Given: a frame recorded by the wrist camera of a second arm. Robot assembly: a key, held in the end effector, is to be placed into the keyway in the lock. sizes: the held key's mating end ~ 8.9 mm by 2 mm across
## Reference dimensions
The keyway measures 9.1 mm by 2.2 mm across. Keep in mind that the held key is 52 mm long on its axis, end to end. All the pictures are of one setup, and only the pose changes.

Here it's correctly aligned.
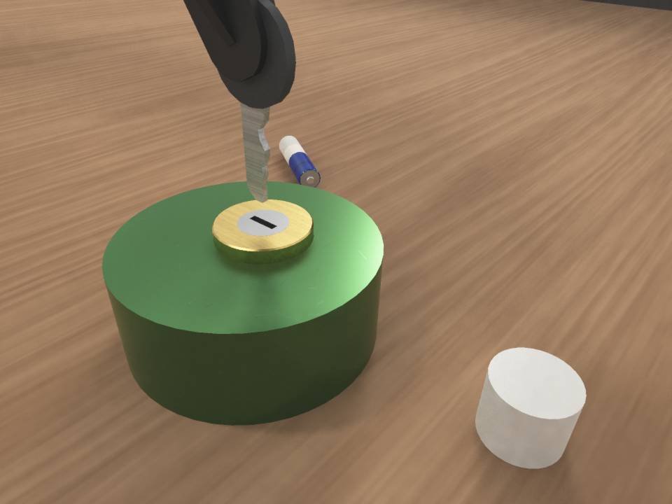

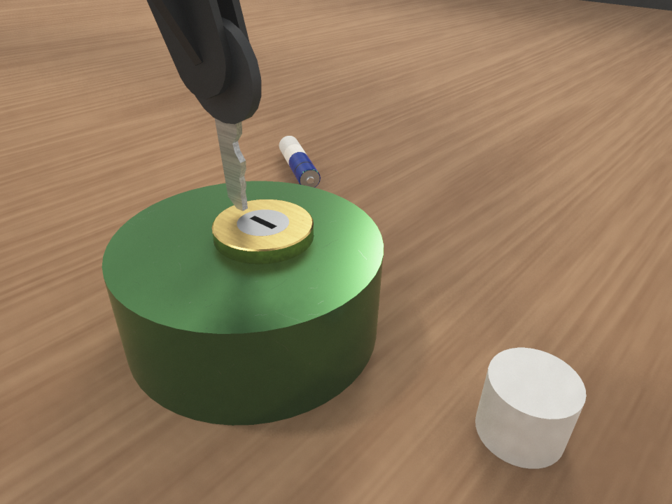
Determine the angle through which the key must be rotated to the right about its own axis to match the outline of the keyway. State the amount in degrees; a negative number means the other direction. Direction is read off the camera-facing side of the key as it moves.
0.0
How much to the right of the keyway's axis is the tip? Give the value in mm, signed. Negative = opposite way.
-6
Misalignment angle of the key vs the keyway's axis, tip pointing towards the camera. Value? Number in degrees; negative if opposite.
-1.0
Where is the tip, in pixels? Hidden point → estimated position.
x=242, y=208
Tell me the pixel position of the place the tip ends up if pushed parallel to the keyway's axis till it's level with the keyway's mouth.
x=242, y=213
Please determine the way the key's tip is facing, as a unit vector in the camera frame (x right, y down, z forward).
[0.03, 0.82, 0.58]
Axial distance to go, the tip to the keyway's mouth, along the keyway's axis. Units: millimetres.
2 mm

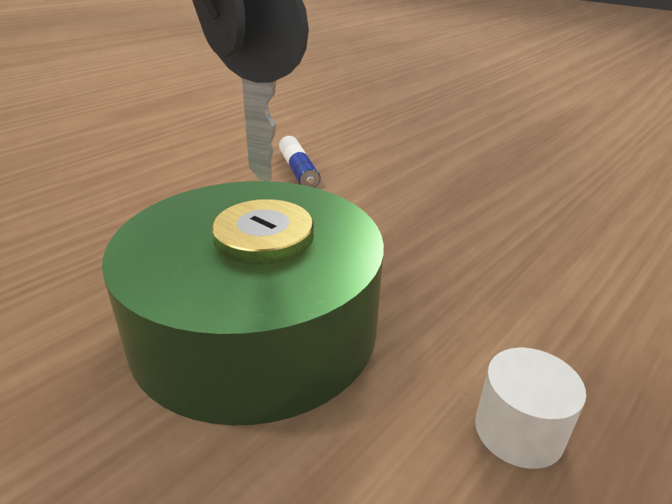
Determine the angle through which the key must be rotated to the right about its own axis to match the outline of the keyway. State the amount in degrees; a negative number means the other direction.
-15.6
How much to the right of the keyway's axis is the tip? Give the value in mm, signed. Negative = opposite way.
1
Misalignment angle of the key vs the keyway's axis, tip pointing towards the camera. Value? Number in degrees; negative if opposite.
0.0
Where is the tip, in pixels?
x=265, y=179
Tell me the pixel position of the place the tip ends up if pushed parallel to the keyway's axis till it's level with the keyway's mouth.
x=268, y=220
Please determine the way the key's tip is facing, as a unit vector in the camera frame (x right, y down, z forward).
[-0.02, 0.83, 0.55]
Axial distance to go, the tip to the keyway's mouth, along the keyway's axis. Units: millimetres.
13 mm
